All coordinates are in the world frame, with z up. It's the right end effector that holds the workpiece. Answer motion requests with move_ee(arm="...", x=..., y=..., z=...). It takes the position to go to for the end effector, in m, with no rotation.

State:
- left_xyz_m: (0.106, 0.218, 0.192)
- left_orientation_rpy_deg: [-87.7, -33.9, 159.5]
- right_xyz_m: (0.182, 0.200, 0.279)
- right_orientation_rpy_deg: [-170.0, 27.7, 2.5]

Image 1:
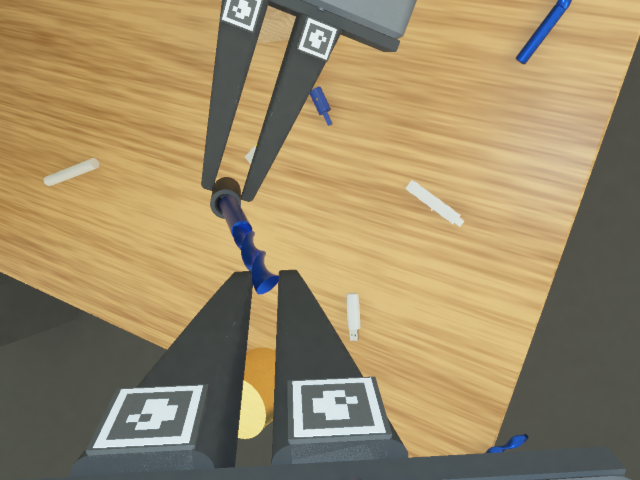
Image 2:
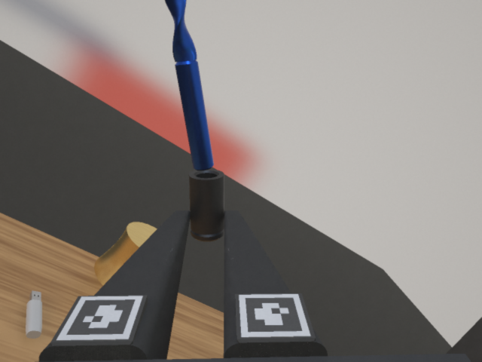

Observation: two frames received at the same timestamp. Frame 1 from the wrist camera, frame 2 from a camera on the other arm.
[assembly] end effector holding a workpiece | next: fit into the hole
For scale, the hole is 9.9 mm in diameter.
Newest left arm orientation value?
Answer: [-87.7, -33.9, 159.5]
